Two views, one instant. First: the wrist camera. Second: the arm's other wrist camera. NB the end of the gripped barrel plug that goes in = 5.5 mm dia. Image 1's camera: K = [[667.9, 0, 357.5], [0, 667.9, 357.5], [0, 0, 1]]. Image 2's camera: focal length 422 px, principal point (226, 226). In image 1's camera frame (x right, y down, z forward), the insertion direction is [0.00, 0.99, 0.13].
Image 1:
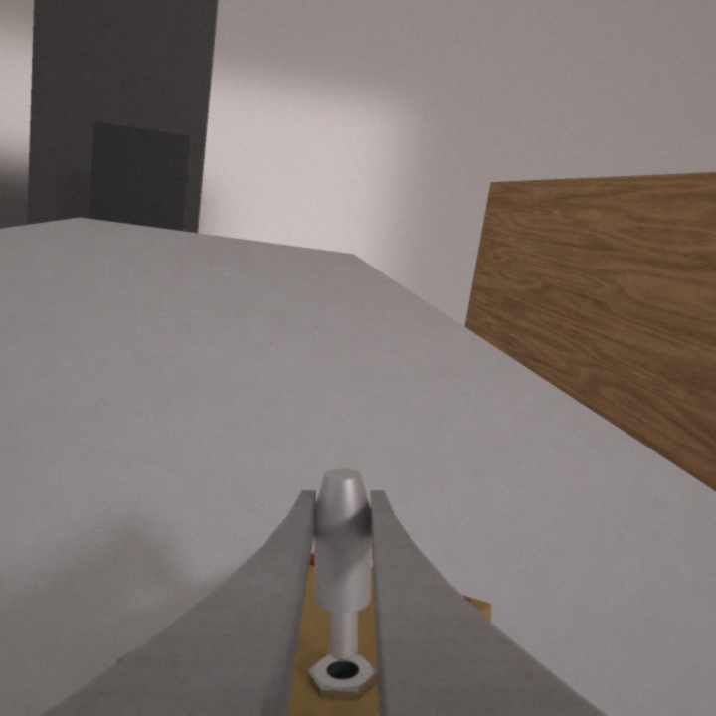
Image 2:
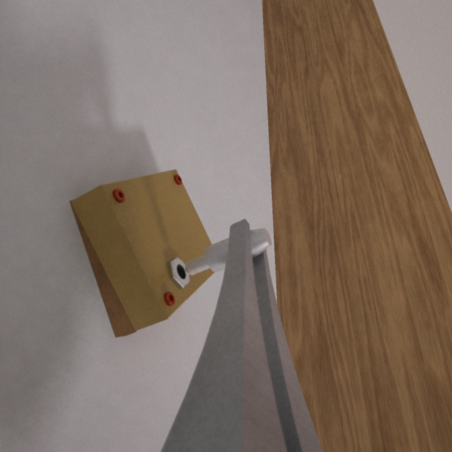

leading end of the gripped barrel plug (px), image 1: (342, 654)
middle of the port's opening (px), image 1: (342, 670)
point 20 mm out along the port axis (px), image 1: (342, 568)
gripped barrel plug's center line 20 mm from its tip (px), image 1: (342, 552)
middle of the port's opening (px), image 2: (181, 271)
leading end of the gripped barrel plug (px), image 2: (188, 269)
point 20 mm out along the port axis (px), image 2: (224, 253)
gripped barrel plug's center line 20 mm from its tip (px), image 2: (232, 251)
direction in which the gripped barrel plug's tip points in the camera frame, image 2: [-0.86, 0.37, 0.36]
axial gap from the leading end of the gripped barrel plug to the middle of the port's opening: 3.2 mm
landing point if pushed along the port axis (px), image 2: (181, 272)
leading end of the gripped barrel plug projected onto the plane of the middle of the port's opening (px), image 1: (342, 670)
